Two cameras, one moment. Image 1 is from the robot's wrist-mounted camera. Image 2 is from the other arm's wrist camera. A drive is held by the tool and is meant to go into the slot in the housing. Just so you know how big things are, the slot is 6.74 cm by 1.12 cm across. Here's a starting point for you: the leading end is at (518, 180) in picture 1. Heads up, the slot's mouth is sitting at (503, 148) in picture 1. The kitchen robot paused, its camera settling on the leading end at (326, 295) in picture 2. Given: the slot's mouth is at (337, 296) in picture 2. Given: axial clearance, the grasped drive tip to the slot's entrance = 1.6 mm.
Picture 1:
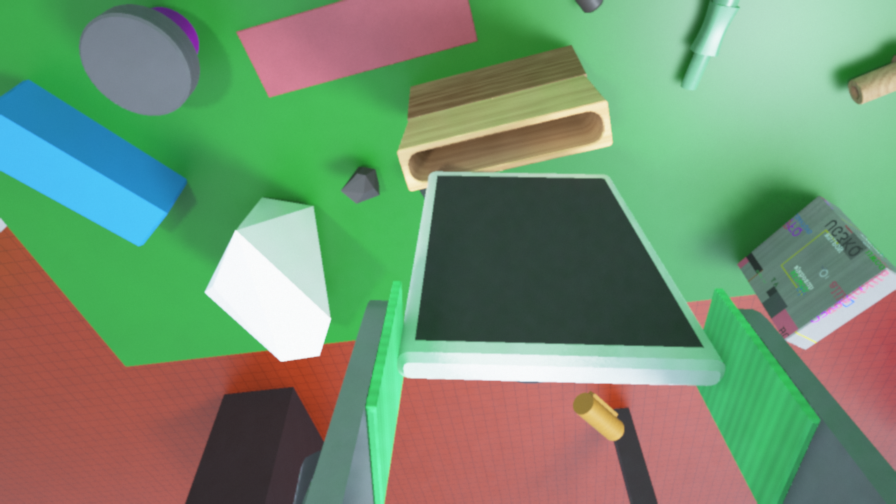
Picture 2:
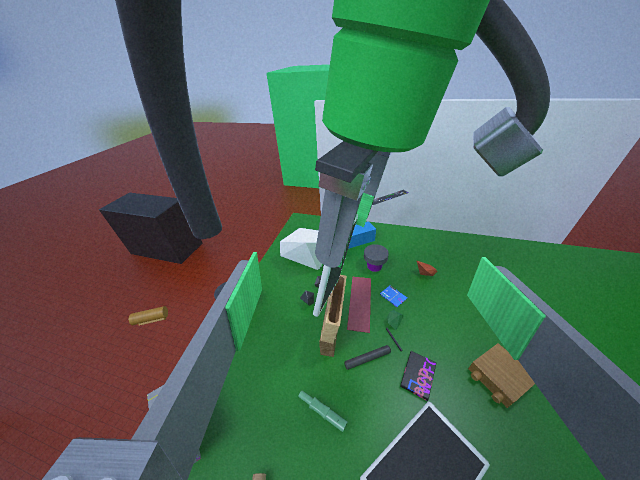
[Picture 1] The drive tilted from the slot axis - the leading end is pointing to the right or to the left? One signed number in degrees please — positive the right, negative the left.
0
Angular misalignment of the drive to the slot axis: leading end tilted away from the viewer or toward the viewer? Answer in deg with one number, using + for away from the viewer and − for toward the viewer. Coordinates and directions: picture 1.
0
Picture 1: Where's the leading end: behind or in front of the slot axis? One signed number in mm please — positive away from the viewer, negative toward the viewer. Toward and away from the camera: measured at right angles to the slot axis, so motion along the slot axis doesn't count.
12
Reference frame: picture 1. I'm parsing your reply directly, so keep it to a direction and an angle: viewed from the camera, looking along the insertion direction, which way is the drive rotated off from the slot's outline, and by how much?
clockwise 15°
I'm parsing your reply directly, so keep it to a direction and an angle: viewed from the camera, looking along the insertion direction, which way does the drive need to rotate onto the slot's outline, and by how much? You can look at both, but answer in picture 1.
counterclockwise 15°
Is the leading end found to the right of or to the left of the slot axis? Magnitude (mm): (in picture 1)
3 mm right
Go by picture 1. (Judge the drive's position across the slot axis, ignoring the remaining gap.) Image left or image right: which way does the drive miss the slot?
Image right
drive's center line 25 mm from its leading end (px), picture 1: (525, 210)
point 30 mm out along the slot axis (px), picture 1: (508, 181)
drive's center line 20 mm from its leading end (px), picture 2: (329, 284)
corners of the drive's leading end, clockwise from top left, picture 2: (335, 278), (337, 279), (317, 316), (314, 314)
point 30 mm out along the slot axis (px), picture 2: (342, 280)
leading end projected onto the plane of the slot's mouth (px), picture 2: (326, 296)
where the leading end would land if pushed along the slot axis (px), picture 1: (518, 178)
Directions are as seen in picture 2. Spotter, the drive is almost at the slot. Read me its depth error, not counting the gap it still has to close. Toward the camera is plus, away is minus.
+4 mm
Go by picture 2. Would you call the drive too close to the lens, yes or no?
Yes
